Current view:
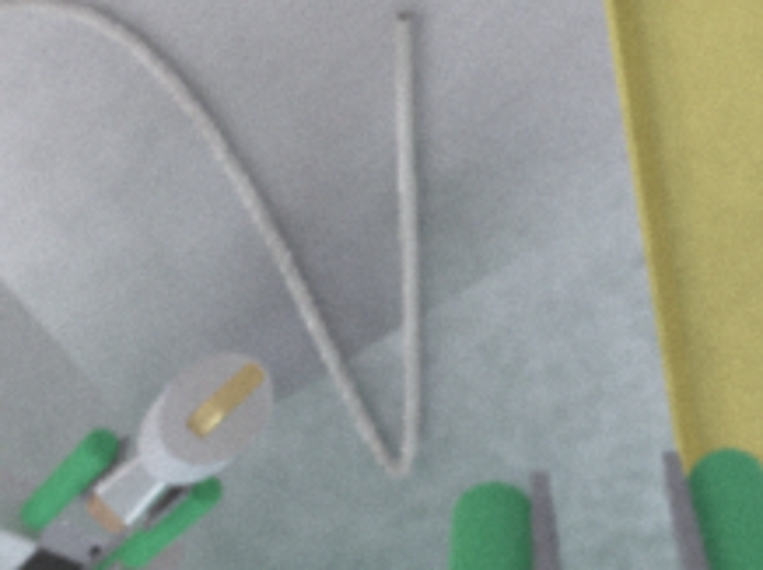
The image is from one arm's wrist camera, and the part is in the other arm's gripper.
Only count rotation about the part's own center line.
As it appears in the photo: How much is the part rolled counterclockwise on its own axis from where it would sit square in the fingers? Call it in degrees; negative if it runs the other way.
-25
